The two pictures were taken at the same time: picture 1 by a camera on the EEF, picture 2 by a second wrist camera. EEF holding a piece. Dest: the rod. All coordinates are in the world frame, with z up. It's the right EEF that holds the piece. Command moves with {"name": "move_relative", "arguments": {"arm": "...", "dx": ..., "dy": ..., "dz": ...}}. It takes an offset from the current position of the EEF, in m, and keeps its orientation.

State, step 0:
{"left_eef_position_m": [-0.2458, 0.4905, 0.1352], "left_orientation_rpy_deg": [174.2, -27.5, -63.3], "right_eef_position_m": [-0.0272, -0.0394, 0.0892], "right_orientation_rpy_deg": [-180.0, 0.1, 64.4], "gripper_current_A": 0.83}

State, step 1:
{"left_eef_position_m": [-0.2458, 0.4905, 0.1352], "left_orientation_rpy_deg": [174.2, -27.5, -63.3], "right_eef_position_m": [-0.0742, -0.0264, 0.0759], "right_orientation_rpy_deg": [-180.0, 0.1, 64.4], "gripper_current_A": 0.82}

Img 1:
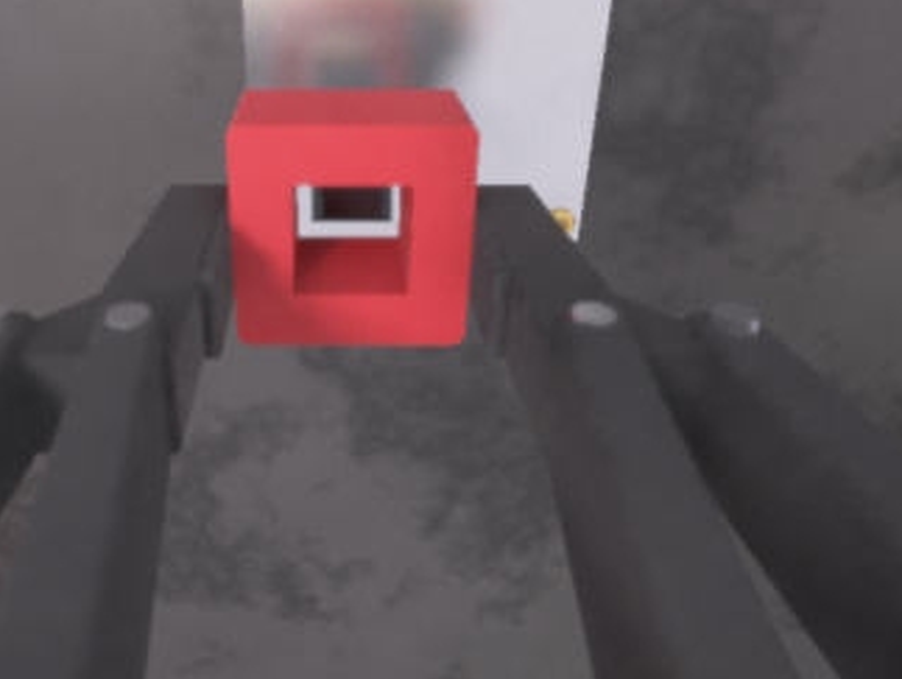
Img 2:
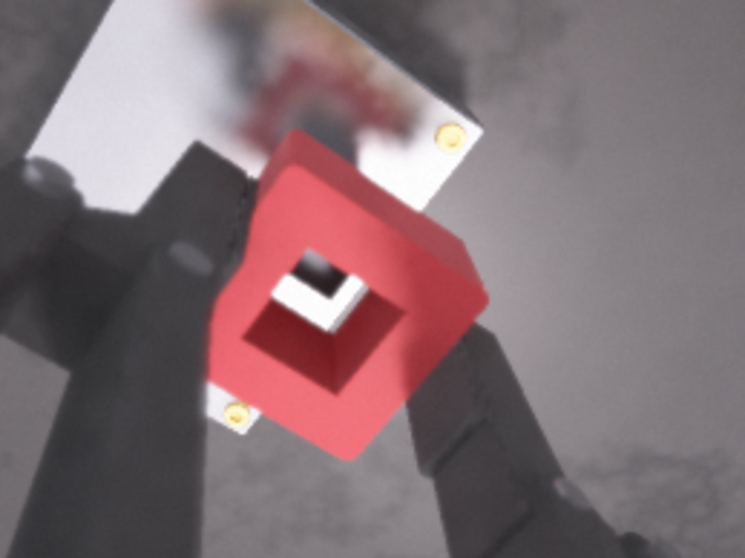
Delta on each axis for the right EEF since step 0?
[-0.0470, 0.0130, -0.0133]
